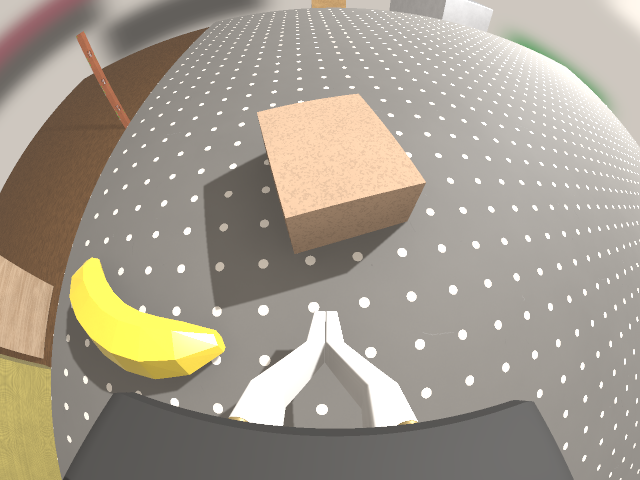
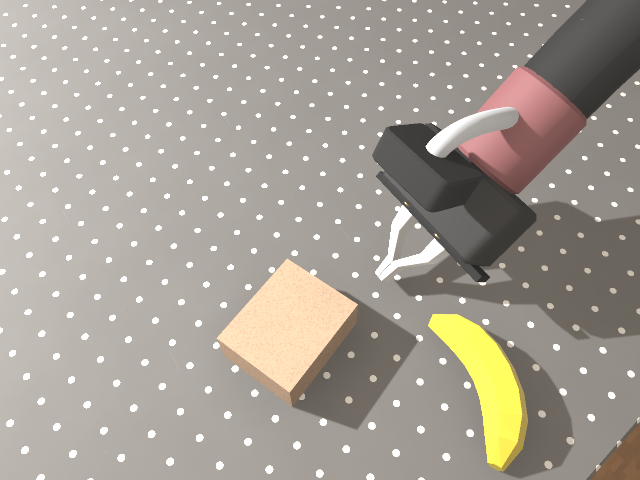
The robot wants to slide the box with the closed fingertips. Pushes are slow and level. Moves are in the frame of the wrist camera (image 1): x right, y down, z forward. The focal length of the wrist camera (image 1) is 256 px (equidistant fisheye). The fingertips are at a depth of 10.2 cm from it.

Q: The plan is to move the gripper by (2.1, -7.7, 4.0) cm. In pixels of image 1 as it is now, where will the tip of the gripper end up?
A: (360, 166)

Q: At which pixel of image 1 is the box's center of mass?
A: (330, 161)

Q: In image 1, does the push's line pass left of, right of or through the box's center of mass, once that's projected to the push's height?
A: Right of it

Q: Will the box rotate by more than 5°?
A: Yes.
